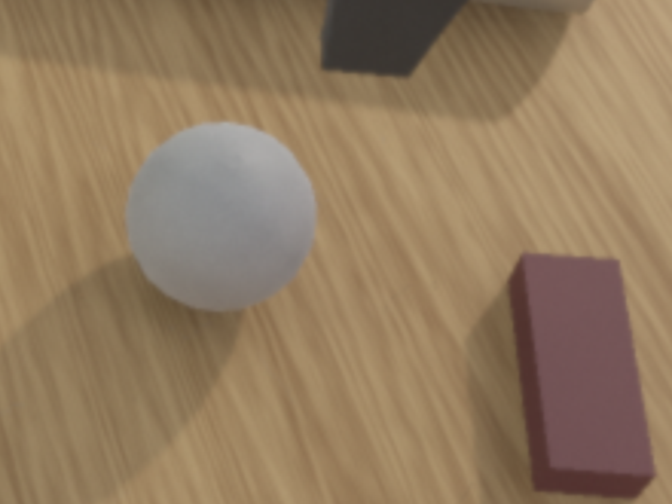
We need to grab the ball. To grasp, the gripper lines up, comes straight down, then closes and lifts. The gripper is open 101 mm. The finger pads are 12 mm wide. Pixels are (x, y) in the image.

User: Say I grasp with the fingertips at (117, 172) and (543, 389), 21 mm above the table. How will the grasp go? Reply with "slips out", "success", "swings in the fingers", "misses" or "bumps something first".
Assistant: success
